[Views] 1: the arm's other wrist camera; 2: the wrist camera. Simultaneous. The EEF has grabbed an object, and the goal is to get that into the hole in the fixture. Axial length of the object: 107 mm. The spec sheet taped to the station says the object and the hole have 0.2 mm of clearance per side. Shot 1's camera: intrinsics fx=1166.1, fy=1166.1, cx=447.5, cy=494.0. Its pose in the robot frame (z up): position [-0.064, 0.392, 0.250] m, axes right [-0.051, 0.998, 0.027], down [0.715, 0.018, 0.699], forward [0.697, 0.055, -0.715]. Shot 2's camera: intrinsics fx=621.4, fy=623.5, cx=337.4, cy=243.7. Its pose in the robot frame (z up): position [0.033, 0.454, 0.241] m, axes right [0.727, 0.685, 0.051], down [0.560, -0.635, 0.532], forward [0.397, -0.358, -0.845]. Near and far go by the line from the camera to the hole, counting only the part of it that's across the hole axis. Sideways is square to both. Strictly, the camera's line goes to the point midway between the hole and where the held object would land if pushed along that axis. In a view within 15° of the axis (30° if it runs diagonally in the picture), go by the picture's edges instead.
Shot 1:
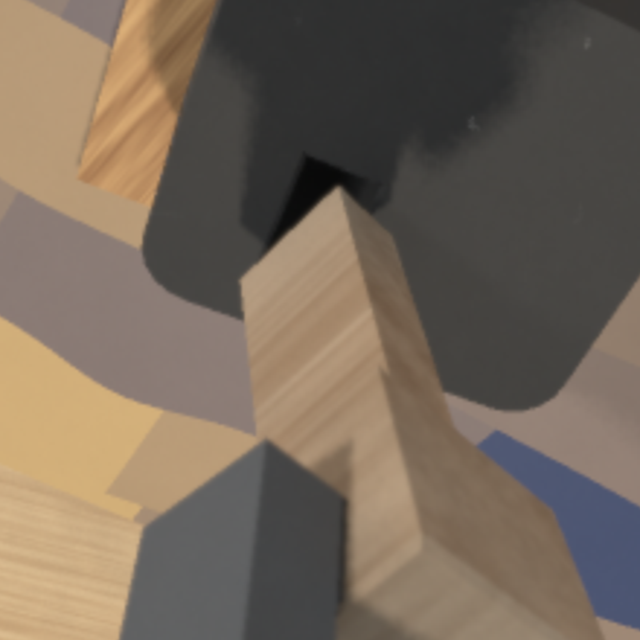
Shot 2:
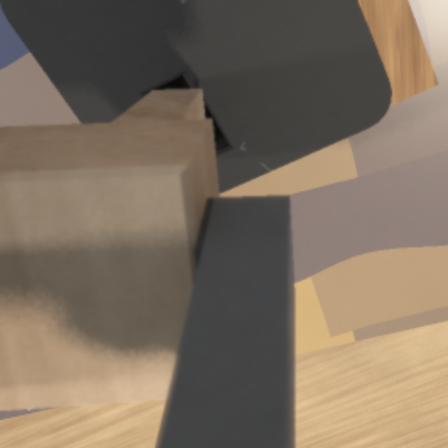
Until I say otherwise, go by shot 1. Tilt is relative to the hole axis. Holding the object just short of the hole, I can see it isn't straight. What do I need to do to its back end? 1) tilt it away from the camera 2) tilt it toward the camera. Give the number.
1
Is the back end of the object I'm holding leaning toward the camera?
Yes.
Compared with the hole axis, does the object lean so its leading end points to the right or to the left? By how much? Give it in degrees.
left, 8 degrees
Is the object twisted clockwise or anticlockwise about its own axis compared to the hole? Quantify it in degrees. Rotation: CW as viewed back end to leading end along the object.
clockwise, 24 degrees
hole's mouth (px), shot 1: (318, 229)
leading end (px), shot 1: (316, 257)
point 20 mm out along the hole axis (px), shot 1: (312, 290)
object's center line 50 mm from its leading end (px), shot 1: (349, 415)
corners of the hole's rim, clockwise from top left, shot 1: (306, 157), (380, 187), (329, 293), (259, 268)
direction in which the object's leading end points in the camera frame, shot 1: [-0.19, -0.62, 0.76]
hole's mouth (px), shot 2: (188, 121)
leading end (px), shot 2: (182, 133)
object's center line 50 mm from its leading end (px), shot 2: (149, 181)
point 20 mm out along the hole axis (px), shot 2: (177, 147)
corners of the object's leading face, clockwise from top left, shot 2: (152, 90), (202, 88), (210, 173), (163, 175)
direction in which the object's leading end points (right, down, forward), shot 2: [-0.09, -0.37, 0.92]
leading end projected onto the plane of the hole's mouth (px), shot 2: (187, 120)
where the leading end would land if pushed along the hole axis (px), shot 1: (319, 228)
